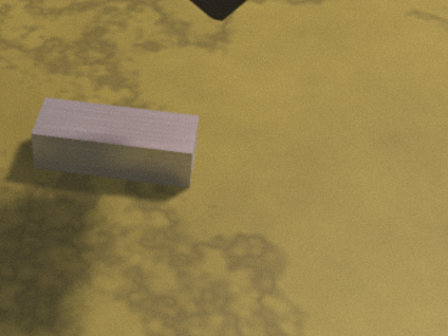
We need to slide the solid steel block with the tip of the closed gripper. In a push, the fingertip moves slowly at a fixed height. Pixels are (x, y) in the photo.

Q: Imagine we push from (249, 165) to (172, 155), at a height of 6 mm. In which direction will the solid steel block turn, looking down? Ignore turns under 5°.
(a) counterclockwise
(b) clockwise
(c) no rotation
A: c
